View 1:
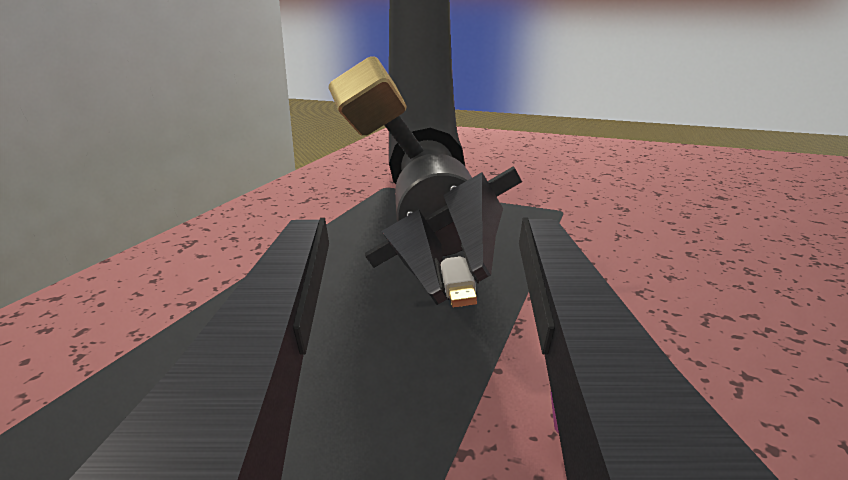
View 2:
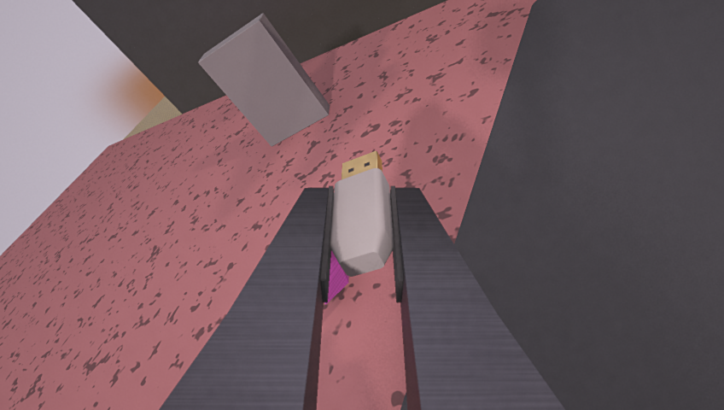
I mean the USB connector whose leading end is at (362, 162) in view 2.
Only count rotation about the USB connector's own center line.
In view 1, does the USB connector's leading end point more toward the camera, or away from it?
Toward

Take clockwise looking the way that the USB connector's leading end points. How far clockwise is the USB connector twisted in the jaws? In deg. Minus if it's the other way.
-24

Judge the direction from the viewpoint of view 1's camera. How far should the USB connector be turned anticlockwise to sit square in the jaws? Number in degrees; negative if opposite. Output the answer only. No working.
24
